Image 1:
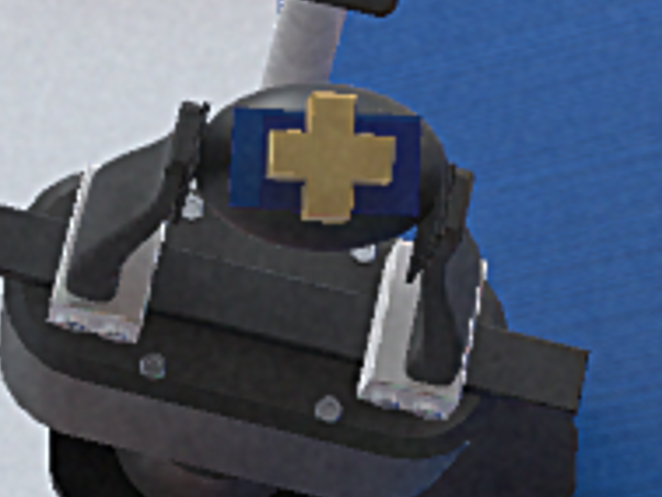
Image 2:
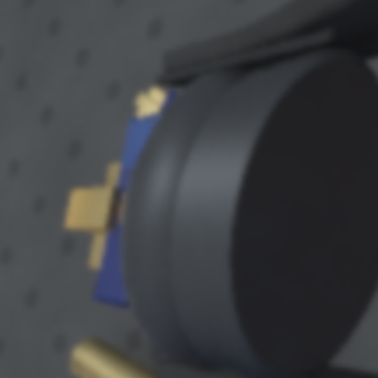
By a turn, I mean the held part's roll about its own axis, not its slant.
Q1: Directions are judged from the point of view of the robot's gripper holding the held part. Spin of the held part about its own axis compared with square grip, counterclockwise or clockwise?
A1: Clockwise
